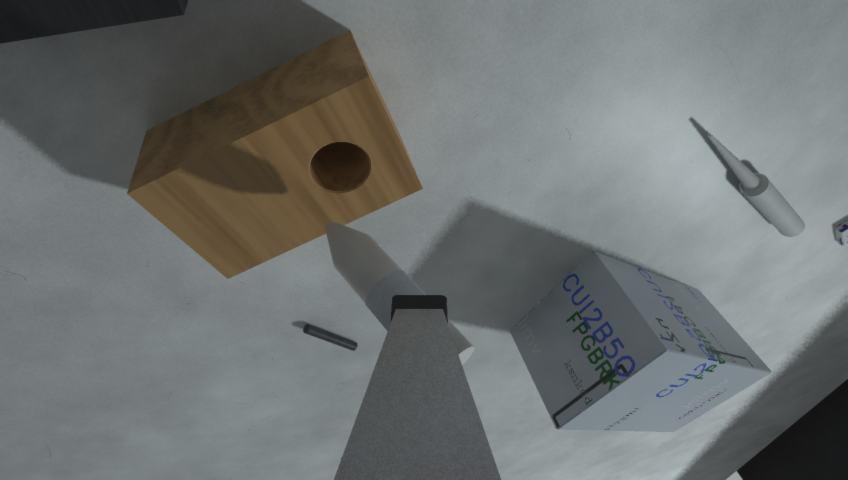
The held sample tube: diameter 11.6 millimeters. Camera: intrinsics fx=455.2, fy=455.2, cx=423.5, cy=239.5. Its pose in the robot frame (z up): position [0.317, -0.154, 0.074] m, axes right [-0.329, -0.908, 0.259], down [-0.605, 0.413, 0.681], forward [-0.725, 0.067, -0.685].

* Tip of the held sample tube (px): (329,225)
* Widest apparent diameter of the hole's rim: 60 px
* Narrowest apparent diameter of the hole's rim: 49 px
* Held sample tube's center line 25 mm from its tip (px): (390,294)
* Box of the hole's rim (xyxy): [310, 142, 369, 191]
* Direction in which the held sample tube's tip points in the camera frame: [-0.64, -0.64, 0.42]
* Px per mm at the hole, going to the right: 4.1
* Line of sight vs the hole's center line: 35°
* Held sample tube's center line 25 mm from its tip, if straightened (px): (343,303)
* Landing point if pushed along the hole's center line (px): (326,204)
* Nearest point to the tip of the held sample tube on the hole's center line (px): (345,188)
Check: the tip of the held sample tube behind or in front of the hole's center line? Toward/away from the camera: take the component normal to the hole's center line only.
Behind
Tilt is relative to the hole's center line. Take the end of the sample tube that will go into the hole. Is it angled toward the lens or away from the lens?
Toward the lens
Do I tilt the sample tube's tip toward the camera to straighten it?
No.
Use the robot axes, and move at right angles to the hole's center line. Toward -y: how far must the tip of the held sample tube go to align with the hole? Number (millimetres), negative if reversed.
8.4
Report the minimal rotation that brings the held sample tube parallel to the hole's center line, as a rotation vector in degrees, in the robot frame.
[-21, 17, 0]
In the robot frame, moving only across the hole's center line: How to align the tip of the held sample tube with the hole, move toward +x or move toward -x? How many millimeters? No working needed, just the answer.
+x, 8.3 mm
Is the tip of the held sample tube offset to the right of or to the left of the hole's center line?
Left
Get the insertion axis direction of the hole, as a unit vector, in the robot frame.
[0.00, 0.00, -1.00]
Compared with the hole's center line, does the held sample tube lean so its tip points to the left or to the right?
Left
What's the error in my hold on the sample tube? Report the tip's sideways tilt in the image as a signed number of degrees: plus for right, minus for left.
-25°
